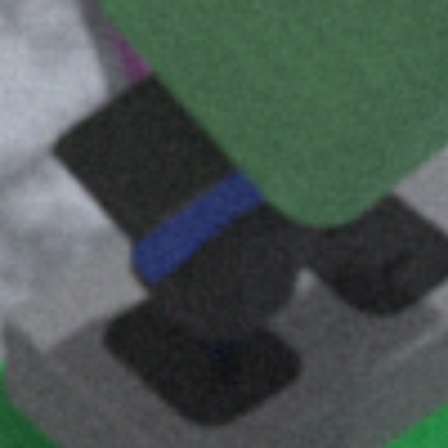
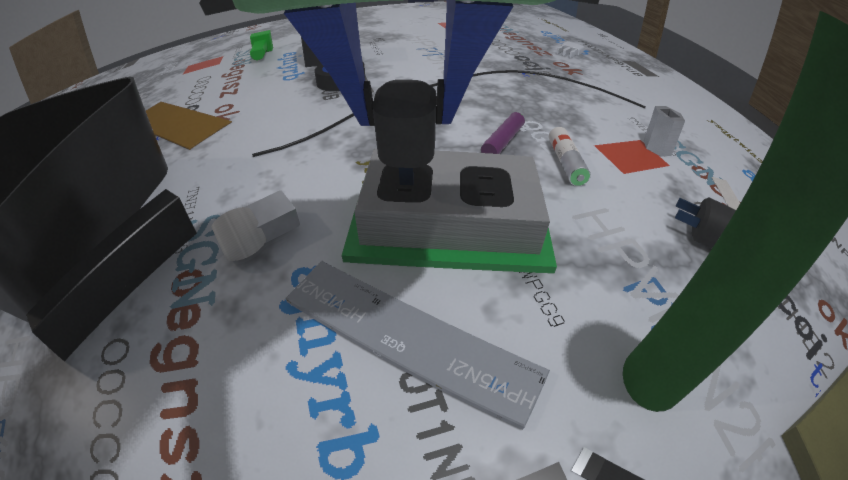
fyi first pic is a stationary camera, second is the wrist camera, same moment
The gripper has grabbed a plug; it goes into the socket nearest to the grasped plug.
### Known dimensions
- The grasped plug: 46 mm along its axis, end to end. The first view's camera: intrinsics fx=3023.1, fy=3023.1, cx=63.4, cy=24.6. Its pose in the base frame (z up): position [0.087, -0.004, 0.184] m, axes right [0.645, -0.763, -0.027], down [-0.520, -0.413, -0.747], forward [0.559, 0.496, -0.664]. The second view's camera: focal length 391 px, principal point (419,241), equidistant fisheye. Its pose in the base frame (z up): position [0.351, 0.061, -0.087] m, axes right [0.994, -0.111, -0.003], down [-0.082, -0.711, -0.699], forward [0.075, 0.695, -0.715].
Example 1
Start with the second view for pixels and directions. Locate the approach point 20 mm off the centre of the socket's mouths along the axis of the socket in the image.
(404,145)
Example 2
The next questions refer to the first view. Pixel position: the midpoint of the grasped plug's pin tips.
(200,331)
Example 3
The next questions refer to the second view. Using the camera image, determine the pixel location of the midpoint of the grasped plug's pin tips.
(407,174)
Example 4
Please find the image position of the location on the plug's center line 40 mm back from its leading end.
(405,106)
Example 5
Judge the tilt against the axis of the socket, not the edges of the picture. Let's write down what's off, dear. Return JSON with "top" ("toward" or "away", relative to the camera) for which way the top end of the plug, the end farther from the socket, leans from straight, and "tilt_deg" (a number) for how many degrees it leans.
{"top": "toward", "tilt_deg": 9.8}
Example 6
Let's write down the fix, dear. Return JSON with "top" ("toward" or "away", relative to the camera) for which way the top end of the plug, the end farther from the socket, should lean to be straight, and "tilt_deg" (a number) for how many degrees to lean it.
{"top": "away", "tilt_deg": 9.8}
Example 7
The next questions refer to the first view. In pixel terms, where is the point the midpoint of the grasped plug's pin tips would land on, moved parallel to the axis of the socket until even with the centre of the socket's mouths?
(200,342)
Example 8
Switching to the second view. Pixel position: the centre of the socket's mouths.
(405,181)
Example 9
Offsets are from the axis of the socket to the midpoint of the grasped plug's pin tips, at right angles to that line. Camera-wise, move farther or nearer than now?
Nearer
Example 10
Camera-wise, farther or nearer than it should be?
Farther
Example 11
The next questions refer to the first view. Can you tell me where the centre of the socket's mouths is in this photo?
(202,350)
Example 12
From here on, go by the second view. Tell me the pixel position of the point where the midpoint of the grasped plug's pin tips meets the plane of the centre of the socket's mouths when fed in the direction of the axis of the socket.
(408,179)
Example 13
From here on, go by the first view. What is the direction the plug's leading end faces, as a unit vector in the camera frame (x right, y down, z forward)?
[-0.09, 0.65, 0.75]
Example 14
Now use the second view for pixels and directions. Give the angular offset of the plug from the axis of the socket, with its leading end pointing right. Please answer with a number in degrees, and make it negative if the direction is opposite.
+0.6
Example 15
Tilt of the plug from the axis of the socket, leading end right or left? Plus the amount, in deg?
Right, 0.6°
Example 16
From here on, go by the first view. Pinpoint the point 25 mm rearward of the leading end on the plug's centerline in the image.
(219,242)
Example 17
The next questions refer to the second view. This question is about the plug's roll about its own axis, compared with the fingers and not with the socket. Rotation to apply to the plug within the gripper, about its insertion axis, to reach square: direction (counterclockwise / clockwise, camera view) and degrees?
counterclockwise, 5.2°
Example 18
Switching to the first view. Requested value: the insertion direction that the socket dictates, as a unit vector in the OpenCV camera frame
[0.03, 0.75, 0.66]
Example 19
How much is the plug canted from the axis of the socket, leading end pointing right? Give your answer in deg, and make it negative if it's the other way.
-6.9
